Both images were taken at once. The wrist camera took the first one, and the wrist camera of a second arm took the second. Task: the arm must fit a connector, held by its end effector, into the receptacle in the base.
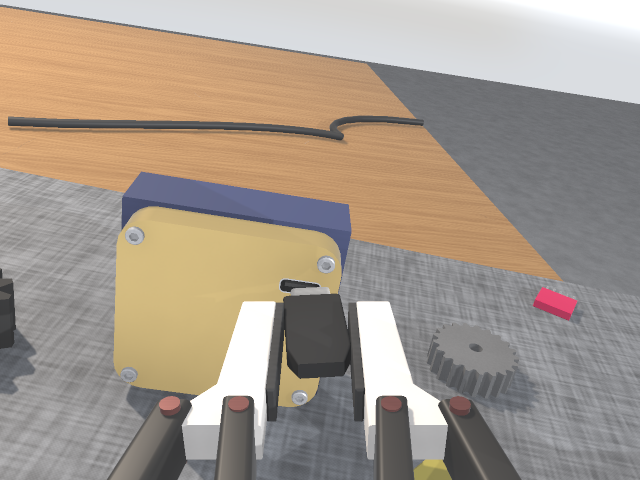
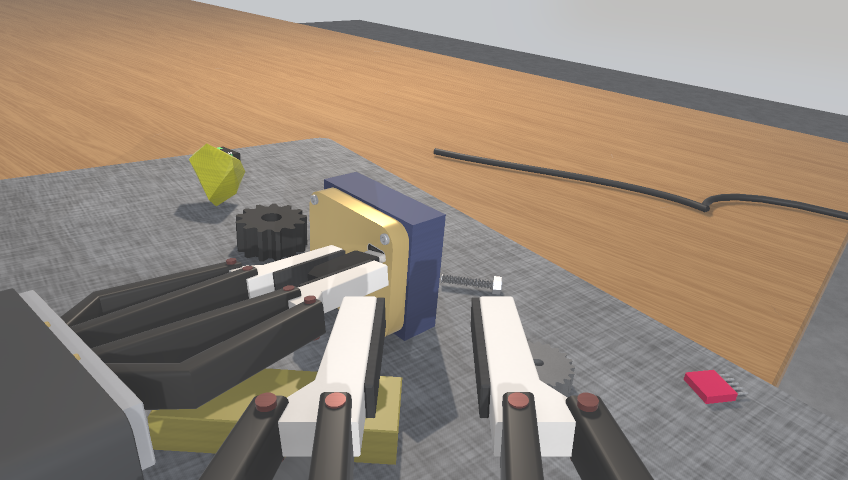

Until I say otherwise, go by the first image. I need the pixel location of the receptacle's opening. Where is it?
[300, 287]
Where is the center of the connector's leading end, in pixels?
[310, 292]
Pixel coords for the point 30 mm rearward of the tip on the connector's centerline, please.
[318, 351]
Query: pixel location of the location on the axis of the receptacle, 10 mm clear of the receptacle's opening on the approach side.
[299, 304]
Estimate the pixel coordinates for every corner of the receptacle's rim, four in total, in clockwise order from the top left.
[281, 278], [320, 284], [318, 296], [279, 290]
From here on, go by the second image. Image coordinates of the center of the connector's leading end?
[377, 255]
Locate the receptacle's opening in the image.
[376, 251]
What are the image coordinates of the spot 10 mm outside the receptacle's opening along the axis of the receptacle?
[360, 257]
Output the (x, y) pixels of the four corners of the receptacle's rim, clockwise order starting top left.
[368, 243], [384, 252], [384, 260], [368, 251]
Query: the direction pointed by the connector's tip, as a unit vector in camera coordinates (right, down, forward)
[0.65, -0.28, 0.71]
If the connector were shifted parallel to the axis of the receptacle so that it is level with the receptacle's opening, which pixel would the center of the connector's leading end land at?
[380, 254]
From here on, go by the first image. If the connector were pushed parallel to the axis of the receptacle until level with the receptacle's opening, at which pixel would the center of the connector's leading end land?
[310, 289]
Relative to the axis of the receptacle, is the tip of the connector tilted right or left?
left
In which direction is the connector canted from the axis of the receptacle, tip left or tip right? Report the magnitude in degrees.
left, 5°
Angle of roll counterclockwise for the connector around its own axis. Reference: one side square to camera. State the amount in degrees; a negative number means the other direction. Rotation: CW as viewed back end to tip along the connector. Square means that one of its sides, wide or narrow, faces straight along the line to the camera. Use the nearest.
-7
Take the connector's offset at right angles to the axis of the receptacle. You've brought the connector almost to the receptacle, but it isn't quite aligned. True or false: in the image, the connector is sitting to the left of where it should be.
False
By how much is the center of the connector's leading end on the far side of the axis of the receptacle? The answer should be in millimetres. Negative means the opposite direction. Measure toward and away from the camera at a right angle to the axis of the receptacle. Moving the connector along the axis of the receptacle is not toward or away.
0.5
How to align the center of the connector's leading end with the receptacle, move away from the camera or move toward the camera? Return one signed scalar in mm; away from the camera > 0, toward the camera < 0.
-0.5
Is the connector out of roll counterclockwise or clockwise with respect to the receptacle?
counterclockwise
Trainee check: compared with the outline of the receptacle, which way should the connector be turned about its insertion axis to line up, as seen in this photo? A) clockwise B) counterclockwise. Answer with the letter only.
A
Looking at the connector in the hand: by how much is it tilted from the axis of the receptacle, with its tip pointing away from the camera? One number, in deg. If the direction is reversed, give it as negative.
0
